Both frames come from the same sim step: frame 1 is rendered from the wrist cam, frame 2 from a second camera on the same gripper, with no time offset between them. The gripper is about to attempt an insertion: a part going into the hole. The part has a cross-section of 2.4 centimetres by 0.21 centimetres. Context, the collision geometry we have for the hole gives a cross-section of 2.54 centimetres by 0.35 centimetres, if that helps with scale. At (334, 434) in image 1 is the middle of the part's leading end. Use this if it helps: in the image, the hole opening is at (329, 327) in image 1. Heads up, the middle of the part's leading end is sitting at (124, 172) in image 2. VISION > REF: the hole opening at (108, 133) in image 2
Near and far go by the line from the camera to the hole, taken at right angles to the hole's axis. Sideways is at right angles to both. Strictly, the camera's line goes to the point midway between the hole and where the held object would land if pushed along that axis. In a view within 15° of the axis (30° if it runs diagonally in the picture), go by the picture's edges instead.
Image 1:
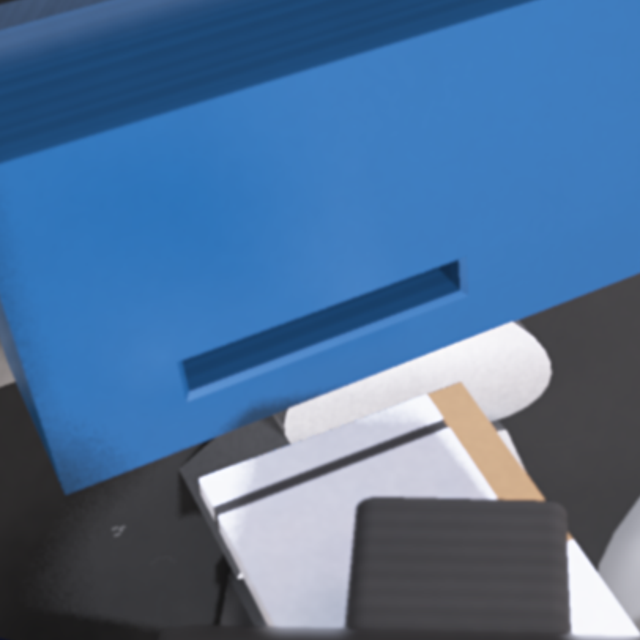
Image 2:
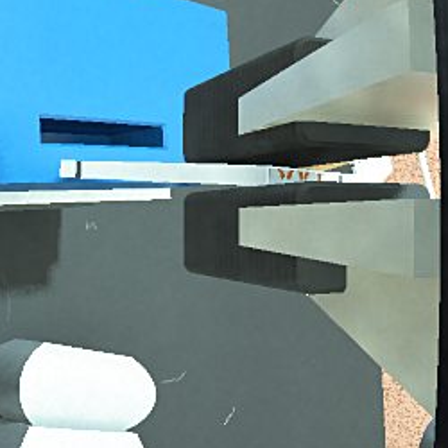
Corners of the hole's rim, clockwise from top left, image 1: (183, 364), (461, 262), (463, 293), (191, 395)
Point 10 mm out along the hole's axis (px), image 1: (380, 398)
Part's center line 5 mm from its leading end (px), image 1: (359, 477)
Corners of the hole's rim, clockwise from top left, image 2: (41, 117), (164, 126), (165, 147), (43, 142)
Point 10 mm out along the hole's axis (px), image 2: (157, 124)
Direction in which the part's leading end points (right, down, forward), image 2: [-0.80, -0.07, 0.60]
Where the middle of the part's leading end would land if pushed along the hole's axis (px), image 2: (97, 176)
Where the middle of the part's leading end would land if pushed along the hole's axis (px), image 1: (307, 393)
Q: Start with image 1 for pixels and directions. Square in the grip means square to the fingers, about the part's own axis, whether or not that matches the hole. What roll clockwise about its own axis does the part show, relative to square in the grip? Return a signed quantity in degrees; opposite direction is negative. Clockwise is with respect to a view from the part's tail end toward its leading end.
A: 0
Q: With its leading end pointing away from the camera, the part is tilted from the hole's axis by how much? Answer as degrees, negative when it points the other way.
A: -6
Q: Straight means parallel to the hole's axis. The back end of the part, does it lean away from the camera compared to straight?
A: Yes
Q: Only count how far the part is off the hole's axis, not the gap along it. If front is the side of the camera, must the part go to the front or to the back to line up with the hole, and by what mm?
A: To the front, 5.1 mm.
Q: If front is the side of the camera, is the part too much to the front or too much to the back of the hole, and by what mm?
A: Too much to the back, 5.1 mm.
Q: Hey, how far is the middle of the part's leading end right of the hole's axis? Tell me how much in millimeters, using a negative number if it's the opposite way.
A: -4.8
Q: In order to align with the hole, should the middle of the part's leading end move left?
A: No
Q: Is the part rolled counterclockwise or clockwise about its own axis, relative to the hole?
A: Clockwise
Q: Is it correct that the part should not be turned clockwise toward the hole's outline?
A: Yes
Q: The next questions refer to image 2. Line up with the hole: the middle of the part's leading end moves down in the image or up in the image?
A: Up
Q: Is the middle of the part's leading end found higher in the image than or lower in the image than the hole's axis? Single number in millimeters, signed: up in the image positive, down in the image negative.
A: -5.9
